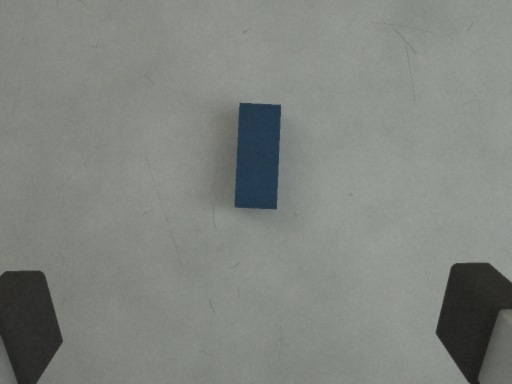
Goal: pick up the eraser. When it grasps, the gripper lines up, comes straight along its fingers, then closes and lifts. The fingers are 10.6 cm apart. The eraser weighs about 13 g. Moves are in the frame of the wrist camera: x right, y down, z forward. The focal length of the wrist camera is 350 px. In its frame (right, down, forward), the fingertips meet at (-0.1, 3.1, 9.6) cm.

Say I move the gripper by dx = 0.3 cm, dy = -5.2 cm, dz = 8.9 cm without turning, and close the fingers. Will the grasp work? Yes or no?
Yes
